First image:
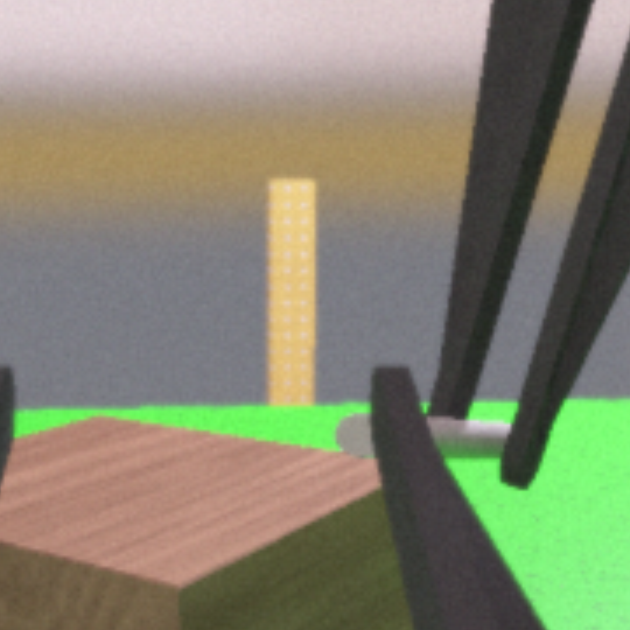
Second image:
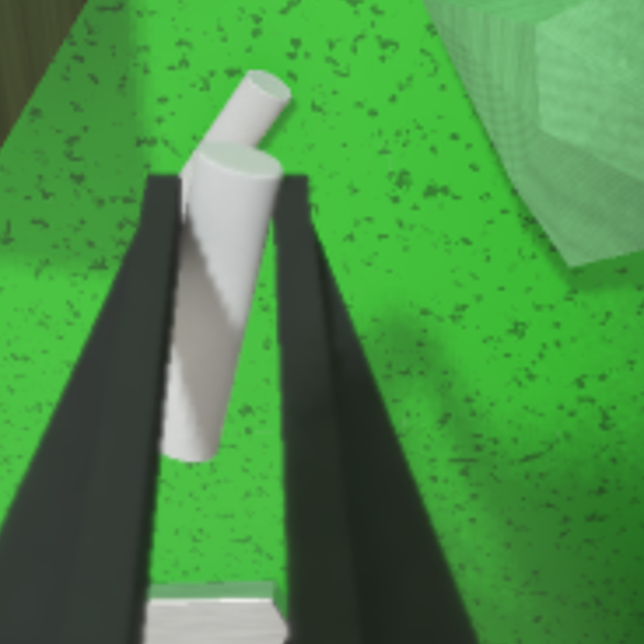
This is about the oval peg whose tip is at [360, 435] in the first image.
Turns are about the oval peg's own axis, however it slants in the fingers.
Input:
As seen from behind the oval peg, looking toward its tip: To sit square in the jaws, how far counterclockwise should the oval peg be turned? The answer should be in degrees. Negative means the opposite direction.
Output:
16
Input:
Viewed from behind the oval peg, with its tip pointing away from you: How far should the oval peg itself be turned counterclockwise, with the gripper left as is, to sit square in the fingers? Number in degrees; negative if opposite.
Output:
16
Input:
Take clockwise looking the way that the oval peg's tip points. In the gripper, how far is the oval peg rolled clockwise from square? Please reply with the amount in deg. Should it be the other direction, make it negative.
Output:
16
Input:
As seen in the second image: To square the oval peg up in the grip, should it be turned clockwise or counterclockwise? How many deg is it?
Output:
16° counterclockwise
